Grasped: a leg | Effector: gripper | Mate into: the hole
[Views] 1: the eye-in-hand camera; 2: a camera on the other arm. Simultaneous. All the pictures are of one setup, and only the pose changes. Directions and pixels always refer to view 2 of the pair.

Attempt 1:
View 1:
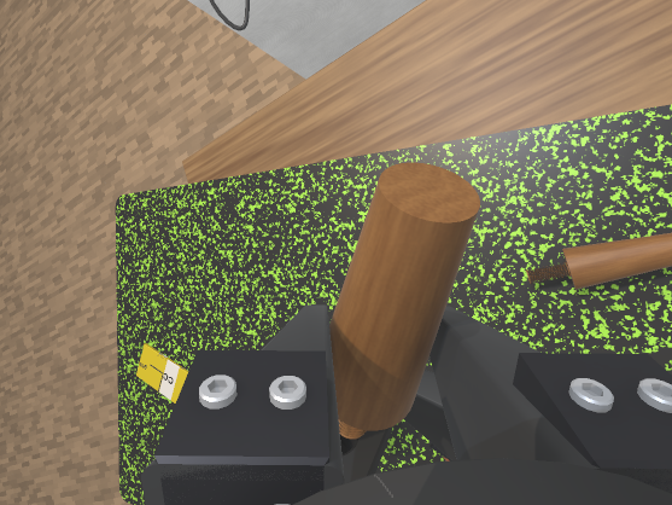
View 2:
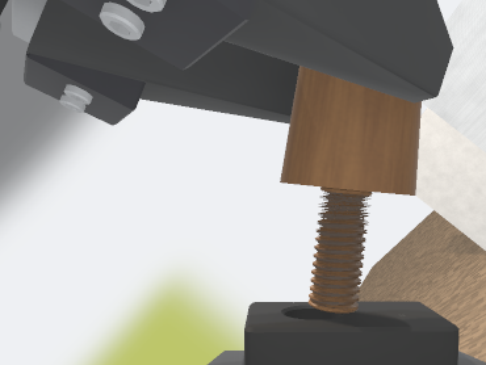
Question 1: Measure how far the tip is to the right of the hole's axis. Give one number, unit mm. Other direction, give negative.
3.9
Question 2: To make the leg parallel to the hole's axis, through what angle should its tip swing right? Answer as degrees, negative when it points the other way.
6
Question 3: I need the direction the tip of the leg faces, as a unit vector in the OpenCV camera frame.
[-0.09, 0.98, 0.16]

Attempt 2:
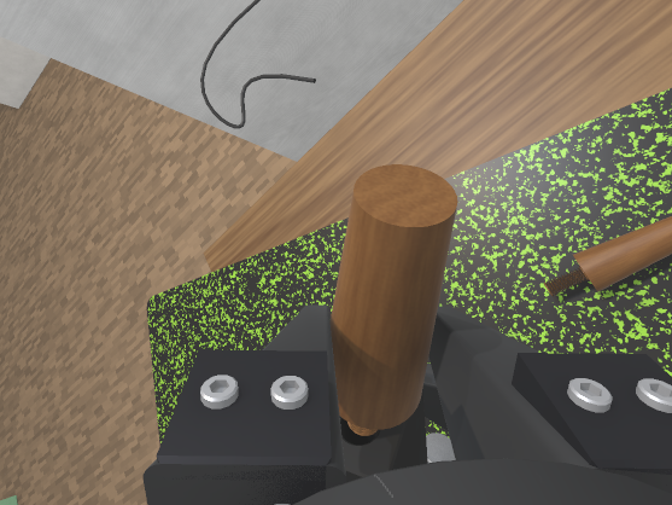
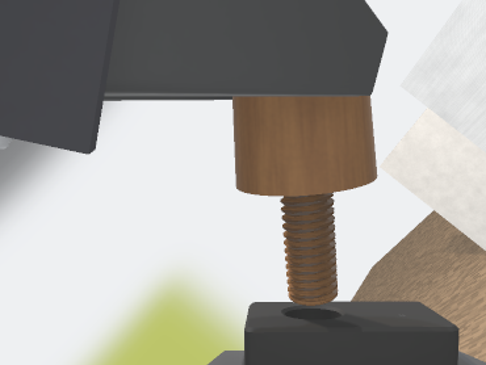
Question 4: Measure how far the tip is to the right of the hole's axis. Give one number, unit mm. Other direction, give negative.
0.0
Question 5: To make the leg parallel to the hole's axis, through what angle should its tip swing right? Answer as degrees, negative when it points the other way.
-4
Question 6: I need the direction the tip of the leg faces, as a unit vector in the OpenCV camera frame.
[0.08, 0.94, 0.34]

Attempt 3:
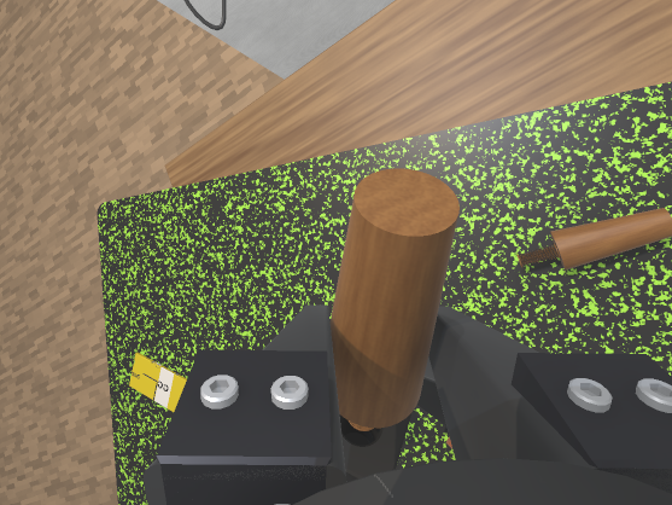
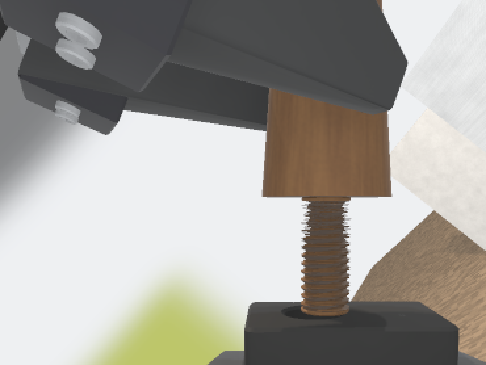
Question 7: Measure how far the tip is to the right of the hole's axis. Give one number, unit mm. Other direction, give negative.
2.4
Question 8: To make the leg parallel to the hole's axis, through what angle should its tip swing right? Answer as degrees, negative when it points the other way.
0
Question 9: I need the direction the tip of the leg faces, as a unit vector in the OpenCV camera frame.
[0.00, 0.99, 0.11]

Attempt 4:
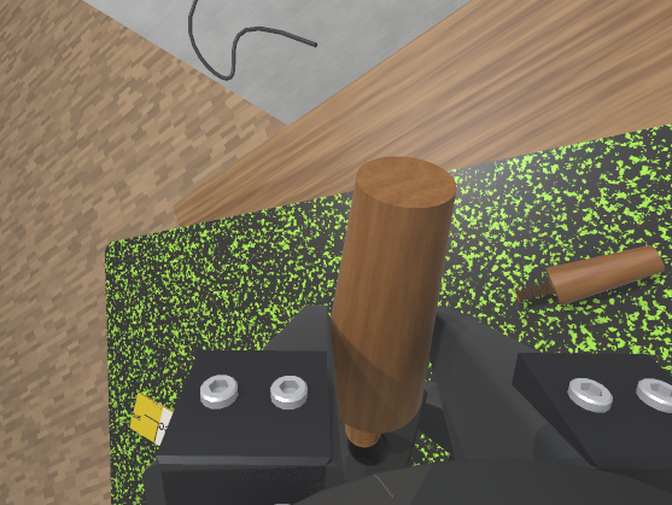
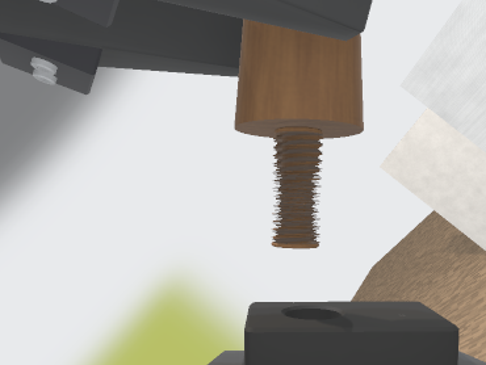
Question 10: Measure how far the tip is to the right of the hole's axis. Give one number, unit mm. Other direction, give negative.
-3.6
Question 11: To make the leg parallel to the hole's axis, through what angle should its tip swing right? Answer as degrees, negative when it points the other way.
1
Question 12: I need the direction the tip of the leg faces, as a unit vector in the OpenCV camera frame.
[-0.02, 0.99, 0.12]
